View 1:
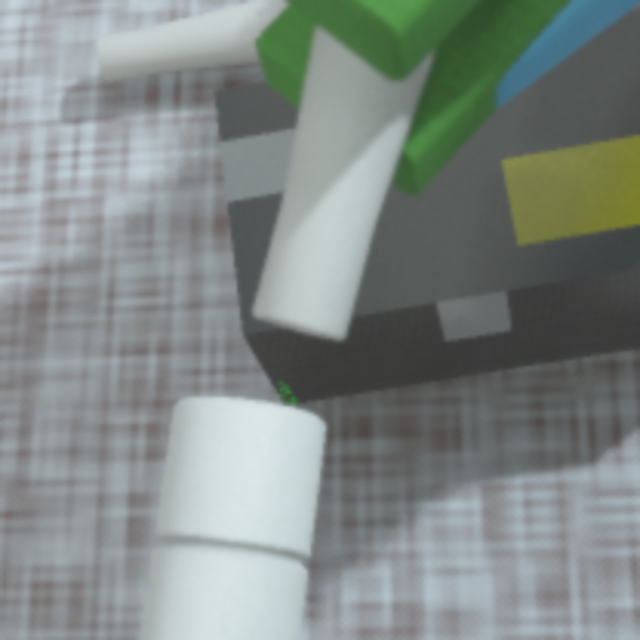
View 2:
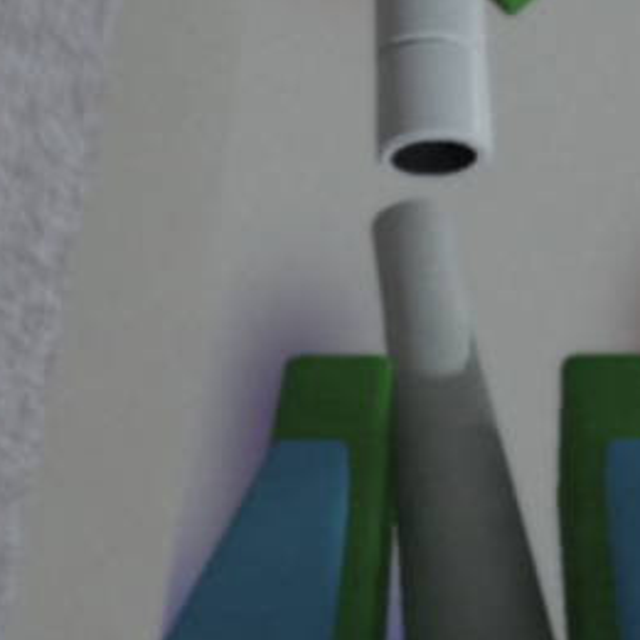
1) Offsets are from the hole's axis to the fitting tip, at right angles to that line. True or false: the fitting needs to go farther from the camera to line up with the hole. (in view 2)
True
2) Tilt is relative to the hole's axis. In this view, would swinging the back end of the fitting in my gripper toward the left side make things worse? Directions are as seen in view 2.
No
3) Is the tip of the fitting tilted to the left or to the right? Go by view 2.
The tip is tilted to the left.
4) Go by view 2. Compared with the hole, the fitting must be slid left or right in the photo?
Right
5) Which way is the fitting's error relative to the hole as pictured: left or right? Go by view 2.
Left
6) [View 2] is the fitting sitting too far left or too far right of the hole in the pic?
too far left
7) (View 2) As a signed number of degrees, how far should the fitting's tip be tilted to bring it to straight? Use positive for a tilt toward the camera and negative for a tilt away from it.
+9°
